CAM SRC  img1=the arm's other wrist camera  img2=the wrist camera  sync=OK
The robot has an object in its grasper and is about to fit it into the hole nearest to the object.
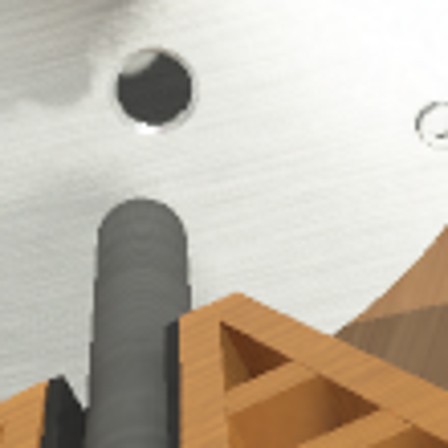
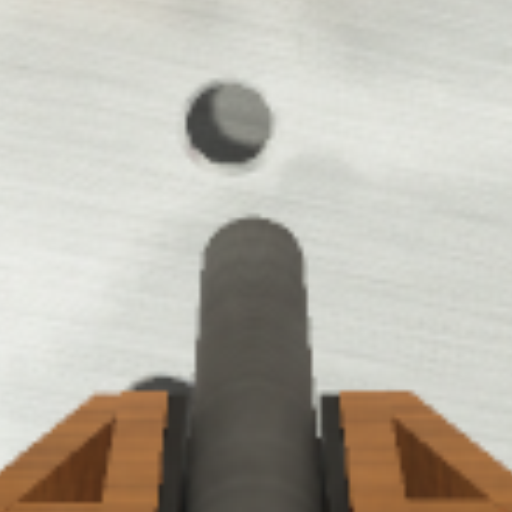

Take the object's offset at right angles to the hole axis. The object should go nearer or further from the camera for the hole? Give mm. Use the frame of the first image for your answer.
Nearer, 2.1 mm.

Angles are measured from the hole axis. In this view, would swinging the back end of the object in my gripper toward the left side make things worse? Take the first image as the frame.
No
